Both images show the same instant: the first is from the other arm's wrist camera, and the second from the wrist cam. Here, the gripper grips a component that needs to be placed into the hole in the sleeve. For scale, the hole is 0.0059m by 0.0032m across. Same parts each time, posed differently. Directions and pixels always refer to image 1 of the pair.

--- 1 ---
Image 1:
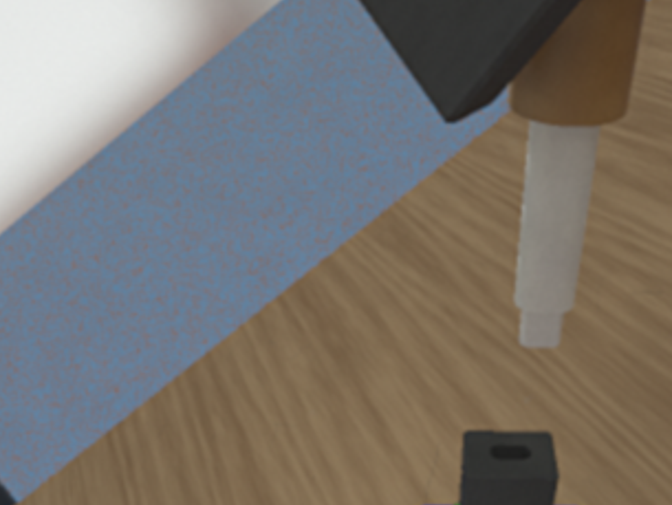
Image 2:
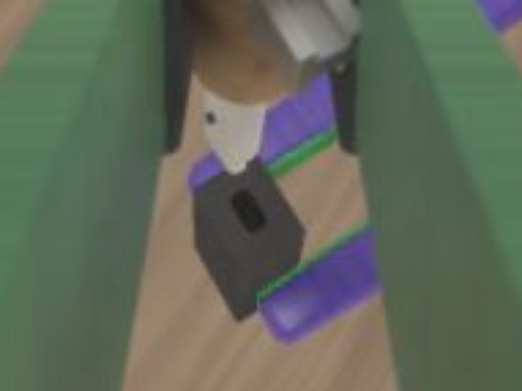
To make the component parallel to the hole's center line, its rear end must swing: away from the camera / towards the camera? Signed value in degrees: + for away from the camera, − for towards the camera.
+2

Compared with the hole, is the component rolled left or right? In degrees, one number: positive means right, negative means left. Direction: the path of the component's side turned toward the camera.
-2
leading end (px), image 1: [539, 341]
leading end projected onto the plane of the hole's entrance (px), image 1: [525, 444]

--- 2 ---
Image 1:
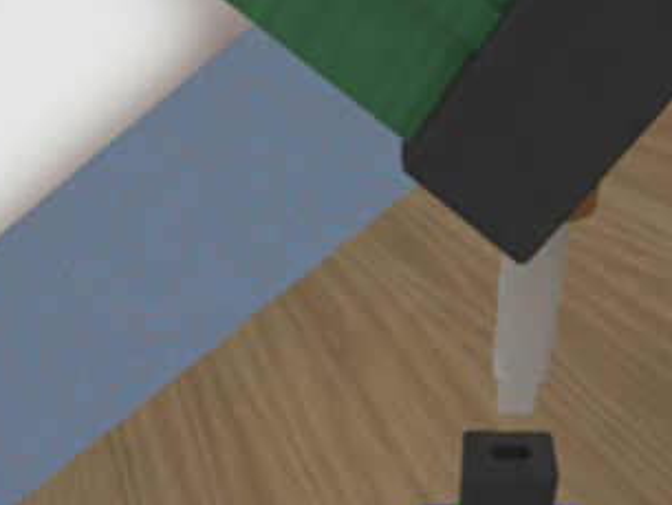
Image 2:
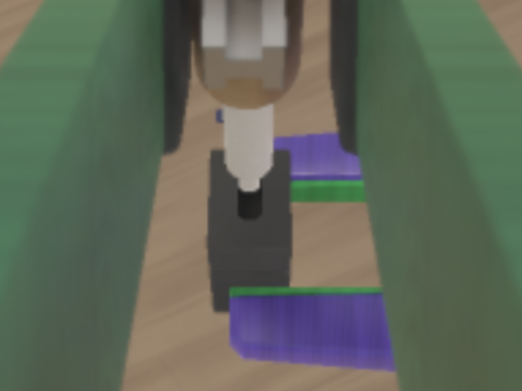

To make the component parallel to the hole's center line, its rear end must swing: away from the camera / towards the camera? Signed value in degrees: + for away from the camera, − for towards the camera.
0

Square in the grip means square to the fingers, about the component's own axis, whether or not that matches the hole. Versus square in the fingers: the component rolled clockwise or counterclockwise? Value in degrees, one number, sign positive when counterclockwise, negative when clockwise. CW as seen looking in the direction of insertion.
0

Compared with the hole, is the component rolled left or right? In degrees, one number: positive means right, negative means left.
0
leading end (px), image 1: [515, 408]
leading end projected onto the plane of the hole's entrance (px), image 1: [510, 452]

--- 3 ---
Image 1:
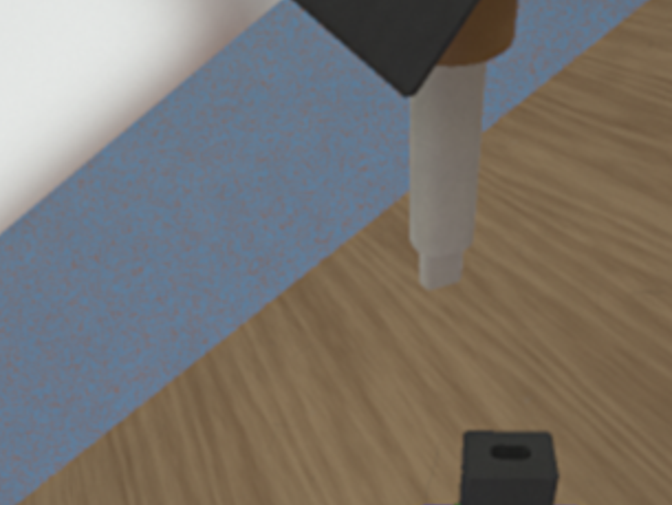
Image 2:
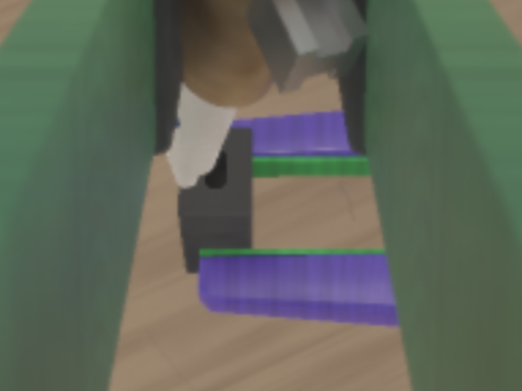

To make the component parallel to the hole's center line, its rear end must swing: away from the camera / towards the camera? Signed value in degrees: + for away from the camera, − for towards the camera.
+12

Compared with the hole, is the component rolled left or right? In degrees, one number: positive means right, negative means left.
+24
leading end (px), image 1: [440, 279]
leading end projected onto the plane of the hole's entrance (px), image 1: [435, 437]

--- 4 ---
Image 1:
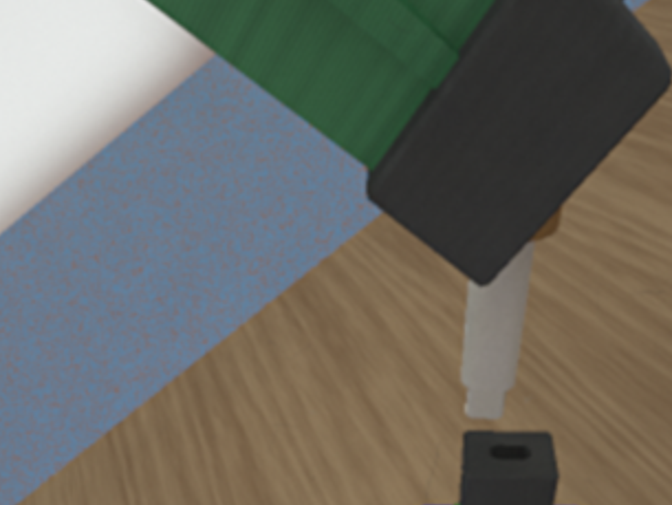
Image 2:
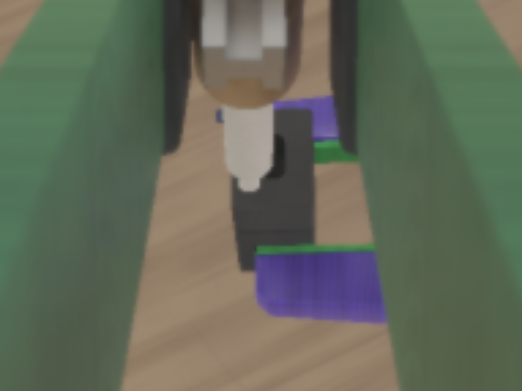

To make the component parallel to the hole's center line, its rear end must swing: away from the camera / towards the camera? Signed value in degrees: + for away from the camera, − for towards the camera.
+2

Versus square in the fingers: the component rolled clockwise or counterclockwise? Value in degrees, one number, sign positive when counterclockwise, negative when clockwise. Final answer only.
0

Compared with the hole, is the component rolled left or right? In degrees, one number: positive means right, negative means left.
0
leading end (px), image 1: [484, 412]
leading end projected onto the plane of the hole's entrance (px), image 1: [482, 439]
